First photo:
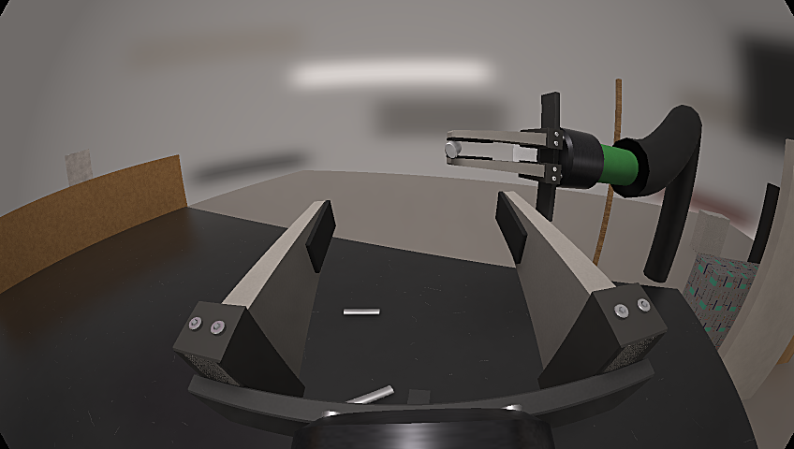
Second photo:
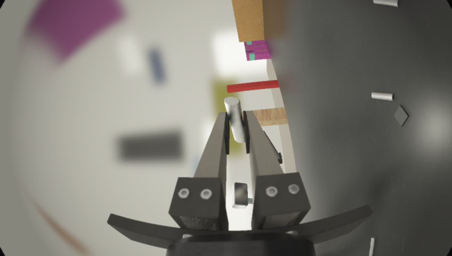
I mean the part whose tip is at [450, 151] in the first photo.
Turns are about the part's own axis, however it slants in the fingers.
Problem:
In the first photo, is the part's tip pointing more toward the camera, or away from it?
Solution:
Toward
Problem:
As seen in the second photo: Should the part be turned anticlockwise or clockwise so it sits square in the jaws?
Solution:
Anticlockwise
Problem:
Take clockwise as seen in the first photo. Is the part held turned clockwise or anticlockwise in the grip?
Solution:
Anticlockwise
